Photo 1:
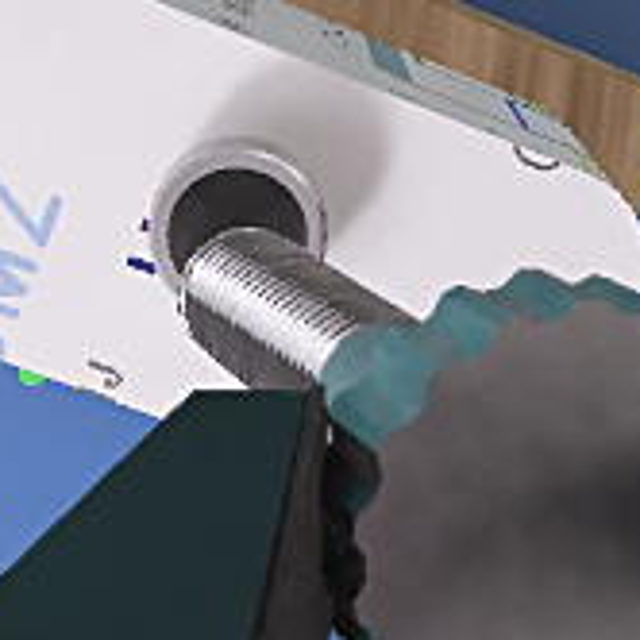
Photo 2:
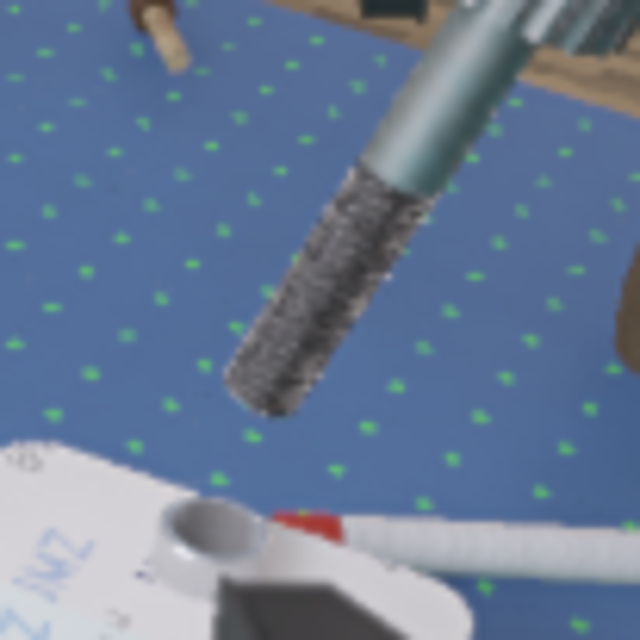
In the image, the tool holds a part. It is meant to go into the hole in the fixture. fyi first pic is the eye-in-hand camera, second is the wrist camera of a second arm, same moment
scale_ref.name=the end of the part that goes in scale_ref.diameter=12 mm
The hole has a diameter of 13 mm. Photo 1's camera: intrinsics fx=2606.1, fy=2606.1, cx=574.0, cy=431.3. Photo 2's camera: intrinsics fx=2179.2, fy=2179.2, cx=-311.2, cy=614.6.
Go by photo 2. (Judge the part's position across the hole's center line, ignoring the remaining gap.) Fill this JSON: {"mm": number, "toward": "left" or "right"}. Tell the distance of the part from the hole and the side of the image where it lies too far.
{"mm": 1, "toward": "right"}
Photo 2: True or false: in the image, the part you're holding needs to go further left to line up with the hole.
True
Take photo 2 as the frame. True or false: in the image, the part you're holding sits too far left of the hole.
False
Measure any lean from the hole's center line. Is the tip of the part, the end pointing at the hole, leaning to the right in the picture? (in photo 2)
No
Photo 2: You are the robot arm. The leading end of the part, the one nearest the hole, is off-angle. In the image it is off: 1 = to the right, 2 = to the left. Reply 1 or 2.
2
